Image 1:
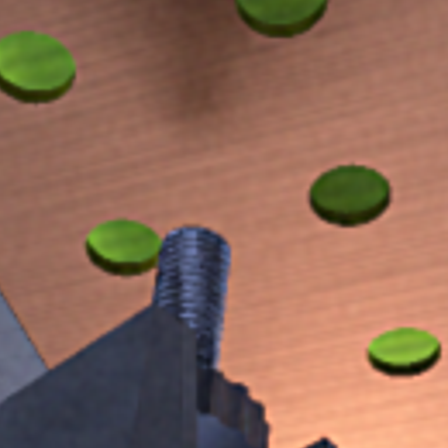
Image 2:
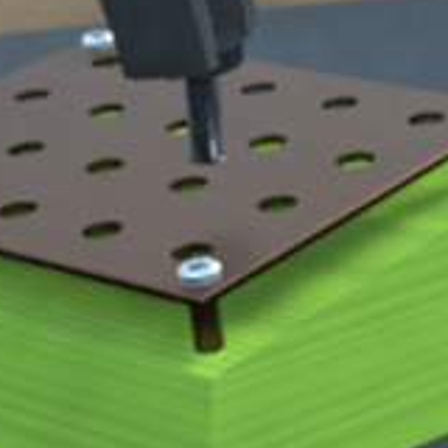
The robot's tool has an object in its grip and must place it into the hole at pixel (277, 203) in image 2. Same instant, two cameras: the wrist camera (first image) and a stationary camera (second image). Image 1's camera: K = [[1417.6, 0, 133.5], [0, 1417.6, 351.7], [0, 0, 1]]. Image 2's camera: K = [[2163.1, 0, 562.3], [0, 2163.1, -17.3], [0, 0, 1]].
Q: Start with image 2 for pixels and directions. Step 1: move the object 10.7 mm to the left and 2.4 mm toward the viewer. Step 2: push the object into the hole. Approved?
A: No. That move goes the wrong way. Swing the object's tail end 4° to the left, pivoting on its tip. Move the object 10.7 mm to the right and 2.4 mm toward the viewer. Then guide it straight in.
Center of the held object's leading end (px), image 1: [195, 249]
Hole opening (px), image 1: [124, 248]
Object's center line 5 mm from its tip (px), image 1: [189, 294]
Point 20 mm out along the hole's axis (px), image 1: [106, 418]
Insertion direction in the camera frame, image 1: [0.07, -0.74, 0.67]
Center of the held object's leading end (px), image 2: [206, 159]
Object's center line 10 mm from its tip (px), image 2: [203, 104]
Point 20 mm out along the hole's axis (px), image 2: [262, 93]
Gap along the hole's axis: 9.0 mm
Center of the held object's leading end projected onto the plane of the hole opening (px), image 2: [213, 207]
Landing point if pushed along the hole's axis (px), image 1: [199, 177]
